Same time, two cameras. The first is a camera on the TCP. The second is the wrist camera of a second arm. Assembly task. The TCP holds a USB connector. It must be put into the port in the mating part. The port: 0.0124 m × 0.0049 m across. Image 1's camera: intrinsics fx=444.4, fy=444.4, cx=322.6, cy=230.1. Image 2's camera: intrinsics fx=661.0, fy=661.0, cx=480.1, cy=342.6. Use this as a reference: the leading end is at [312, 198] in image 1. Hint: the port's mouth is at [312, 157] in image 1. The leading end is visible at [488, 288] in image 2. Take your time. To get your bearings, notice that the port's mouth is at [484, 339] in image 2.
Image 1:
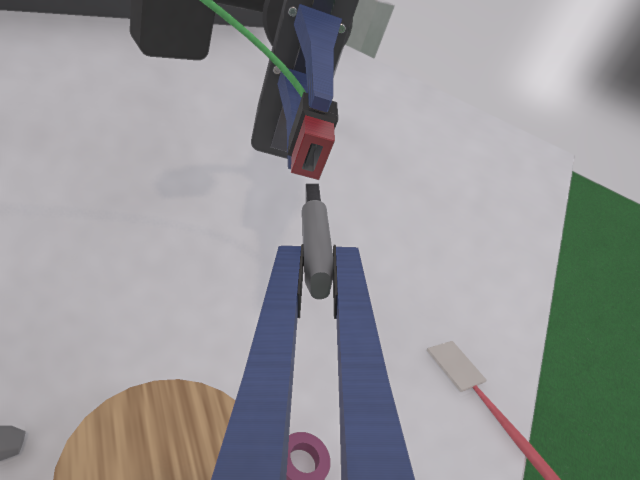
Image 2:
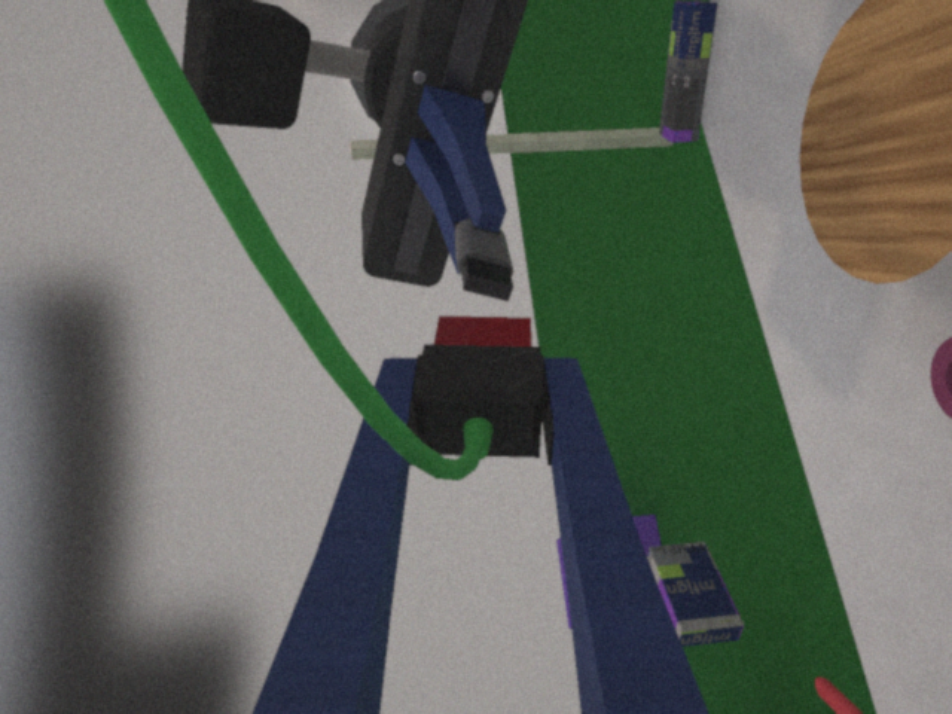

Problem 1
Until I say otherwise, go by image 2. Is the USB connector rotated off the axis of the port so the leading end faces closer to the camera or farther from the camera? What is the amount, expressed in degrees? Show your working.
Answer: Leading end at [488, 288]
30 mm back along its center line: [481, 244]
If it were straight, that would be at [491, 241]
The difference has a component of 3.0 px farther from the camera
At about 3.25 px/mm, that's 3.0 / 3.25 = 0.9 mm
Its back end leans asin(0.9 / 30) = 2° that way, so its leading end points closer to the camera
So: 2° closer
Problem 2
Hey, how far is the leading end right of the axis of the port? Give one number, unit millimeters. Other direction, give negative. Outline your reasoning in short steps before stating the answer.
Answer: Leading end at [488, 288], port at [484, 339]
Gap along the axis ≈ 24.7 mm
Pushed straight in, it lands at [484, 339]
Its miss has a component of 0.0 px right
Scale that way ≈ 4.63 px/mm
Offset = 0.0 / 4.63 = 0.0 mm
So: 0.0
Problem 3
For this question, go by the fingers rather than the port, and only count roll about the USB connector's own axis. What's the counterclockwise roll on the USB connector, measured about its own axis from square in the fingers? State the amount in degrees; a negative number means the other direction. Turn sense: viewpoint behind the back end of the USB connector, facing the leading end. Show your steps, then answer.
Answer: Across its leading end, its midline runs from [465, 282] to [511, 294]
Square in the fingers, that would run from [465, 282] to [511, 294]
So it's rolled about 0°
So: 0
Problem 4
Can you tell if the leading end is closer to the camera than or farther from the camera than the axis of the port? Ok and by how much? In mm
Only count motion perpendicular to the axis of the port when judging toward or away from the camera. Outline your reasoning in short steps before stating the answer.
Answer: Image 2: leading end at [488, 288], port at [484, 339]
Image 1: leading end at [312, 198], port at [312, 157]
Let g be the gap along the axis, d the offset away from image 2's camera, and s the offset to the right in image 2
s ≈ 0.0 mm
In image 2 it looks 12.7 mm out along the axis: 0.52 g - 0.86 d = 12.7
In image 1 it looks 13.7 mm out along the axis: 0.55 g + 0.2 d + 0.81 s = 13.7
Solving: g = 24.8 mm, d = 0.2 mm
So: 0.2 mm farther
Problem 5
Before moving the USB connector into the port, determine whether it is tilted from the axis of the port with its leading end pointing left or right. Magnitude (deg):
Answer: 6° right
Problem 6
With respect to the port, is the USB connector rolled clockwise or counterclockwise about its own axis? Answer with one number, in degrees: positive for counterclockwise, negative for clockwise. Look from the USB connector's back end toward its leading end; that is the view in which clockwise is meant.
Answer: +17
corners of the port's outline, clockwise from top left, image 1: [311, 142], [323, 146], [313, 172], [301, 168]
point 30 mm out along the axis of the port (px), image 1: [312, 207]
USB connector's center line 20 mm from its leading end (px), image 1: [315, 234]
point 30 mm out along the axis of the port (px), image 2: [489, 279]
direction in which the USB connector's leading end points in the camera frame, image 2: [0.06, 0.50, -0.87]
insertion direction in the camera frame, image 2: [-0.04, 0.52, -0.85]
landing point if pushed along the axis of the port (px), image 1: [312, 157]
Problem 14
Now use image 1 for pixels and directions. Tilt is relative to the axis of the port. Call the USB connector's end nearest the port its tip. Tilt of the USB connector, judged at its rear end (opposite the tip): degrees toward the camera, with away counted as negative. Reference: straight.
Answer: 5°
